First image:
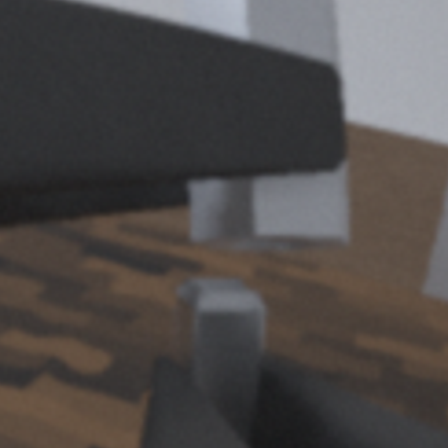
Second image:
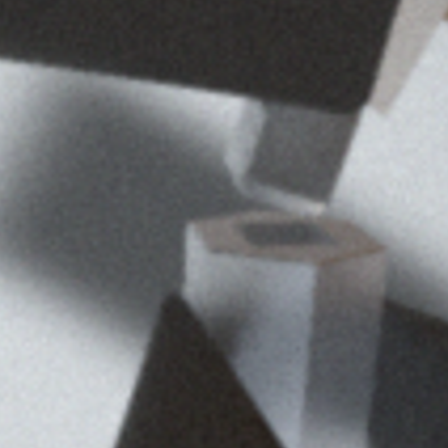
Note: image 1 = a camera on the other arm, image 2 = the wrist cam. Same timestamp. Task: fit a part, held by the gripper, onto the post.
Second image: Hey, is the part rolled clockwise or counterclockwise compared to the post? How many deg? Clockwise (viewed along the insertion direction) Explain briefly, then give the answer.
Across its leading end, its midline runs from [196, 234] to [369, 232]
Matched to the post, that would run from [195, 233] to [371, 234]
So it's rolled about 3° clockwise
Answer: 3° clockwise
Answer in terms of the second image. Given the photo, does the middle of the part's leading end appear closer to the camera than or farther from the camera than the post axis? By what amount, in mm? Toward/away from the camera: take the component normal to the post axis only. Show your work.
The second image: leading end at [285, 233], post at [268, 199]
The first image: leading end at [272, 245], post at [221, 285]
Let g be the gap along the axis, d the offset away from the second image's camera, and s the offset to the right in the second image
s ≈ 2.8 mm
In the second image it looks 2.8 mm out along the axis: 0.99 g - 0.11 d = 2.8
In the first image it looks 6.5 mm across the axis (right is positive): 0.82 d - 0.57 s = 6.5
Solving: g = 3.9 mm, d = 9.9 mm
Answer: 9.9 mm farther
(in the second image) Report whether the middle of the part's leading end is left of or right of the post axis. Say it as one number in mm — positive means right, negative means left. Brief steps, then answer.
Leading end at [285, 233], post at [268, 199]
Gap along the axis ≈ 4.0 mm
Pushed straight on, it lands at [297, 199]
Its miss has a component of 27.3 px right
Scale that way ≈ 9.65 px/mm
Offset = 27.3 / 9.65 = 2.8 mm
Answer: 2.8
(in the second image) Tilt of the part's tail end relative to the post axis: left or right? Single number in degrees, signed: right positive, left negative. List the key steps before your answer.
Leading end at [285, 233]
20 mm back along its center line: [272, 402]
If it were straight, that would be at [221, 397]
The difference has a component of 50.2 px right
At about 8.7 px/mm, that's 50.2 / 8.7 = 5.8 mm
Its tail end leans asin(5.8 / 20) = 17° that way, so its leading end points left
Answer: 17
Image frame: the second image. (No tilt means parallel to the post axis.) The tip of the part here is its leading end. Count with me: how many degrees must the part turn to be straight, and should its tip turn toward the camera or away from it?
7 degrees, away from the camera.
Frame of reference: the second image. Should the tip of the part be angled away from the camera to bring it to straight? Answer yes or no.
yes
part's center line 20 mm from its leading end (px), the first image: [268, 99]
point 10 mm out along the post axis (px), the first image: [226, 207]
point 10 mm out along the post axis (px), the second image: [233, 293]
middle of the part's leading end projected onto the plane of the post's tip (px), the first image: [269, 274]
